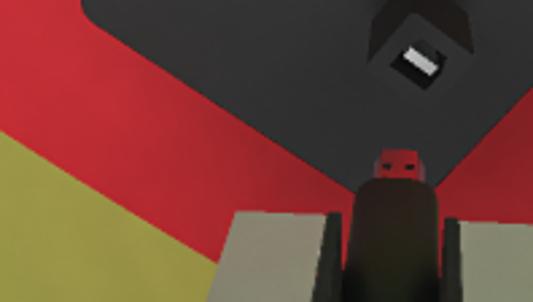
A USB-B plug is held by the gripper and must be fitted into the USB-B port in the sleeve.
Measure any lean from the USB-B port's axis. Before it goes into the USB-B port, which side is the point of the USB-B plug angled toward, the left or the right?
It's angled toward the right.
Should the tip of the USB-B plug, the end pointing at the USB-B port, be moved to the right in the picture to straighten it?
No
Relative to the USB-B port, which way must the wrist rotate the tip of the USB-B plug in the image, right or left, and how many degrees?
Left, 2 degrees
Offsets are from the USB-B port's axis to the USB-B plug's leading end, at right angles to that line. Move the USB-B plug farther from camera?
No
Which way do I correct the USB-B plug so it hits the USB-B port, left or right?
right
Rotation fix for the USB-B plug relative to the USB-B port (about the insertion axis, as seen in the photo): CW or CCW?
CW
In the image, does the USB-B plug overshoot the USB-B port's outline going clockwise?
No.
